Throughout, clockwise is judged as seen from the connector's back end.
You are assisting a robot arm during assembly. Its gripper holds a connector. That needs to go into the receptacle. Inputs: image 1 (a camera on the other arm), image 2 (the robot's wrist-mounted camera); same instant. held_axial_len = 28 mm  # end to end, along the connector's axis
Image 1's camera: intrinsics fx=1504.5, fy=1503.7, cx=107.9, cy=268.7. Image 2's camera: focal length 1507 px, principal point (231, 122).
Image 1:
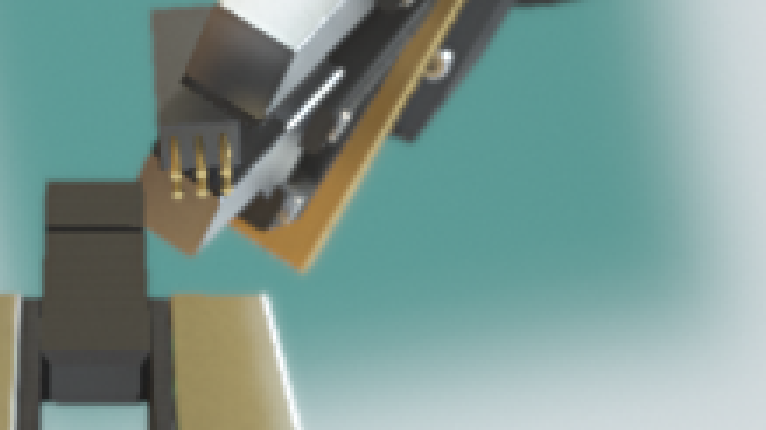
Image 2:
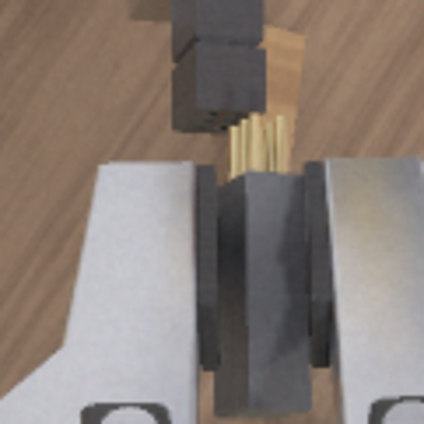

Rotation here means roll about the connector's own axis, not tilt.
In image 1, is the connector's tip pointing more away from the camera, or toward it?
Toward
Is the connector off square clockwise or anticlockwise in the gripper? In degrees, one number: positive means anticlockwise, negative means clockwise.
-23
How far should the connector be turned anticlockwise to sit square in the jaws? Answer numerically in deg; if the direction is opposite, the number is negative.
+23
